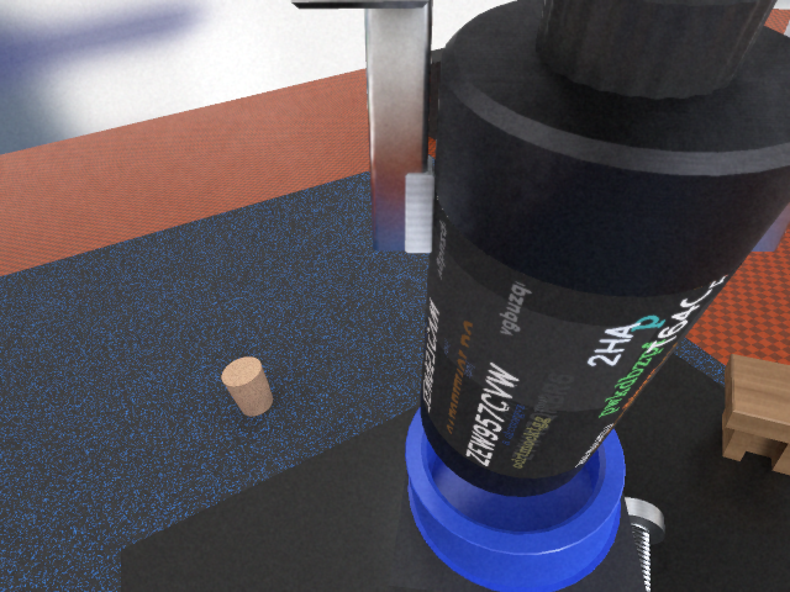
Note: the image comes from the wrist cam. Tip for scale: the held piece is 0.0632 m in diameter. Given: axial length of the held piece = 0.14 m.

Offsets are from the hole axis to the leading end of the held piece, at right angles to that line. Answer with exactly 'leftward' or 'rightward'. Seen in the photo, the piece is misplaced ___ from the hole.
leftward
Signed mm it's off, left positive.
1.8 mm
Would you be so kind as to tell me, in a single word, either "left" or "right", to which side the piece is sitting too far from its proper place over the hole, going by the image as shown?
left
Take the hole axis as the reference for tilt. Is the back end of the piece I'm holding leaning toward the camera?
Yes.
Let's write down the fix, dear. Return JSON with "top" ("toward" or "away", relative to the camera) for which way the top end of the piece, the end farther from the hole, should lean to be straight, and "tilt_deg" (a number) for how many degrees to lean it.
{"top": "away", "tilt_deg": 10}
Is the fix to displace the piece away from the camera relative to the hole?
Yes
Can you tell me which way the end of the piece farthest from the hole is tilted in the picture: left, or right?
Right
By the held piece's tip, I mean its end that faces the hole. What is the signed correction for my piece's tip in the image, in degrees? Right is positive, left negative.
9°
